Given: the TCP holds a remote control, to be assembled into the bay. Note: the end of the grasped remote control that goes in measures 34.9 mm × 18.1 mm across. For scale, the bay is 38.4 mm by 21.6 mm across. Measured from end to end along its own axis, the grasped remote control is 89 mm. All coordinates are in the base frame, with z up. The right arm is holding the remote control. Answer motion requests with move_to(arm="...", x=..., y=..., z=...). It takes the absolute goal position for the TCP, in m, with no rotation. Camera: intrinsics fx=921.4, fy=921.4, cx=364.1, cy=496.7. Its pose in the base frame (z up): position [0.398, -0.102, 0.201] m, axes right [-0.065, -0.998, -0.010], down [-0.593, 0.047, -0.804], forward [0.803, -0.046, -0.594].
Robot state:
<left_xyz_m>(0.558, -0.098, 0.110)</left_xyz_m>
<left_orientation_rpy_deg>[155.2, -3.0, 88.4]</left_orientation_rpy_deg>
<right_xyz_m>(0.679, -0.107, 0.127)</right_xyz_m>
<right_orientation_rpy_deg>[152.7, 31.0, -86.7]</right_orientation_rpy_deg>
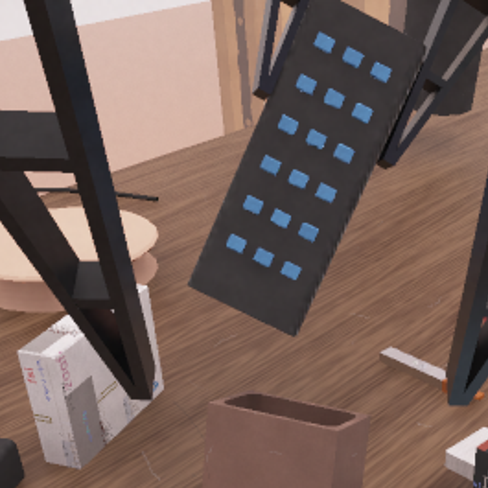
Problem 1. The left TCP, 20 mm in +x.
move_to(arm="left", x=0.578, y=-0.098, z=0.110)
